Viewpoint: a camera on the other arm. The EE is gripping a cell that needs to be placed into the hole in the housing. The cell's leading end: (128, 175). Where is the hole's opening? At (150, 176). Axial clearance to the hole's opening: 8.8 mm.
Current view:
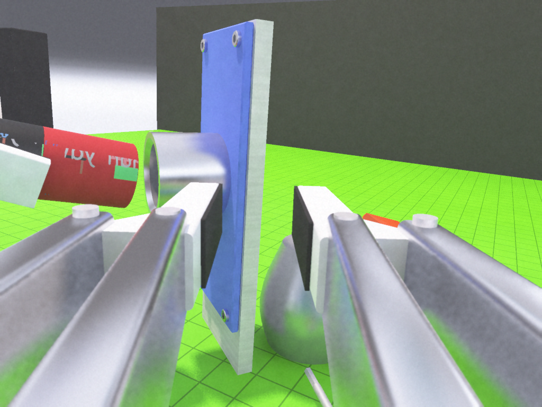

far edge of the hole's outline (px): (145, 176)
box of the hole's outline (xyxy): [144, 142, 157, 208]
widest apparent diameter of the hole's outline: 66 px
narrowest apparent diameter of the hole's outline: 12 px
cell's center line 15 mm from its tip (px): (88, 170)
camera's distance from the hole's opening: 17.9 cm
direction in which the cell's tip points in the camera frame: [0.81, 0.11, 0.58]
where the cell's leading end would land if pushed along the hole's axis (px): (150, 175)
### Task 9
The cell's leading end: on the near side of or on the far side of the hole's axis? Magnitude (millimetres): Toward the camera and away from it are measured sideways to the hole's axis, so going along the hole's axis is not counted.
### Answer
0.1 mm to the near side
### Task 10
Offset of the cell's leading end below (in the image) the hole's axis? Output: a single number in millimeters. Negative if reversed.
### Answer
-0.3
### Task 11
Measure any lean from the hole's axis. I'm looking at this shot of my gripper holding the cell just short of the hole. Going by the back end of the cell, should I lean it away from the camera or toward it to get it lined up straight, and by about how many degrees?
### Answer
Away from the camera, 9°
